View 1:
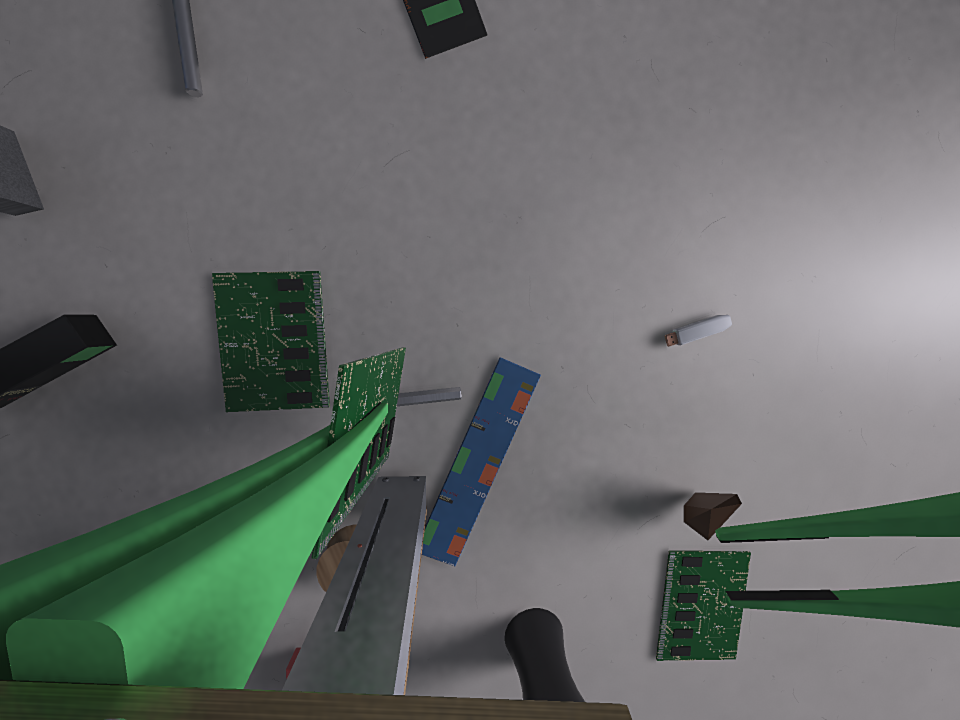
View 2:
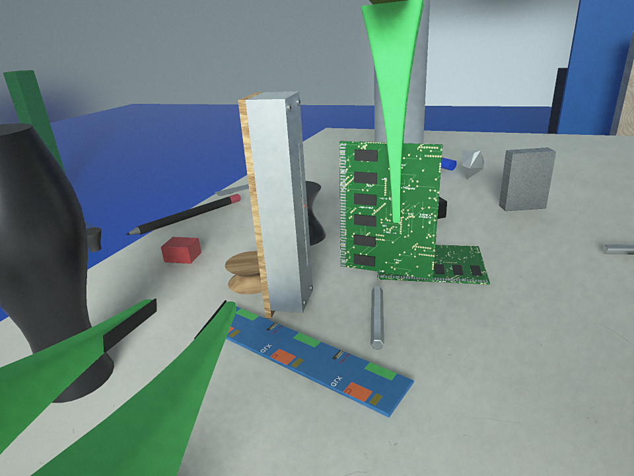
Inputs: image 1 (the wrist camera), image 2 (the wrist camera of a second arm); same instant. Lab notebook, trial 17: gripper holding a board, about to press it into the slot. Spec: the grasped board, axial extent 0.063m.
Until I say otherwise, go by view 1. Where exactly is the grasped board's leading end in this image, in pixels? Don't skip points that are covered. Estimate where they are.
(360, 494)
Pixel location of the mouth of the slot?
(370, 545)
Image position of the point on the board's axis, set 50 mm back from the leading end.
(377, 382)
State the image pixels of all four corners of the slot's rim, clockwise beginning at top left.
(384, 499), (388, 499), (345, 625), (338, 625)
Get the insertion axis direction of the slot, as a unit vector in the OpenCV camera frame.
[-0.02, 1.00, 0.09]
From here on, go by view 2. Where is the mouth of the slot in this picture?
(303, 208)
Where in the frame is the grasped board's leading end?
(340, 206)
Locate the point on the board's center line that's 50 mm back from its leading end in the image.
(416, 213)
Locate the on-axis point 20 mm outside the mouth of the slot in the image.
(332, 209)
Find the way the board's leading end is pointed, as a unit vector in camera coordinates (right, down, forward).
[-0.92, -0.11, 0.37]
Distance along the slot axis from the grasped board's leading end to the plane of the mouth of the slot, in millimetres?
24.4 mm
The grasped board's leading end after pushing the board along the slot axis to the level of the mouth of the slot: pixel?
(304, 205)
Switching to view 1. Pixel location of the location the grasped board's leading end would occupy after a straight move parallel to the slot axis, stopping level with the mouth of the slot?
(361, 547)
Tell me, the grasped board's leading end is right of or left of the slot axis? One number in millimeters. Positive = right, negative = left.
-3.7
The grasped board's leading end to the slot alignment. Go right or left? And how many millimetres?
Right, 3.7 mm
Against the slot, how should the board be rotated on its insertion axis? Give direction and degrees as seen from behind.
Anticlockwise 5.5°
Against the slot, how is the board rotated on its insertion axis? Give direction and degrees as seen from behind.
Clockwise 5.5°
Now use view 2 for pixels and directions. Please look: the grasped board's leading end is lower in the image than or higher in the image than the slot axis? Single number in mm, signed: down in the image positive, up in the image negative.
-2.1
